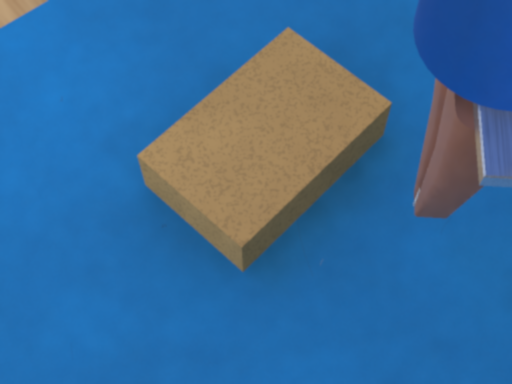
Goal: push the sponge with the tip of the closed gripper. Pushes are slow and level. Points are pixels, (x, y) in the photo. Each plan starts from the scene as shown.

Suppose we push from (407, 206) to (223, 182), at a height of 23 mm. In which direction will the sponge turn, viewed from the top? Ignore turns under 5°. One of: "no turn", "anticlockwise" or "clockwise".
clockwise

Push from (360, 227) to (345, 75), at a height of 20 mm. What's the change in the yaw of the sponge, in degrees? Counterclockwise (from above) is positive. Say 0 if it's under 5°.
28

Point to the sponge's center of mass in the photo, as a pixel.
(266, 144)
